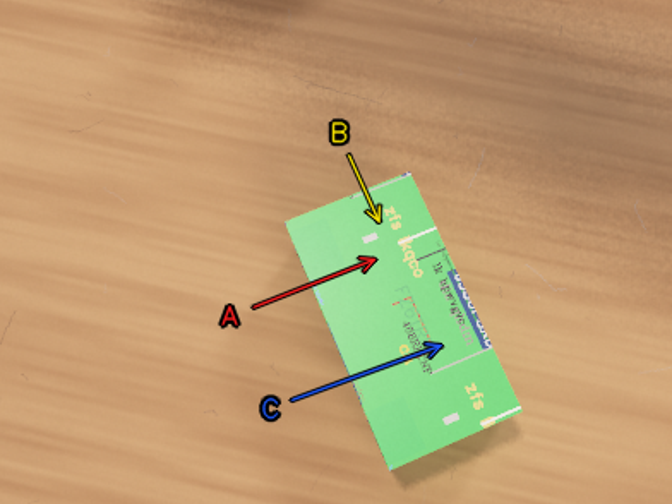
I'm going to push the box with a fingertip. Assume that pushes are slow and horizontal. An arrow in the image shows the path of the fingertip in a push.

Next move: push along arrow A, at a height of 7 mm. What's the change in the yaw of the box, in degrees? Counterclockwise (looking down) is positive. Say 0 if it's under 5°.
-37
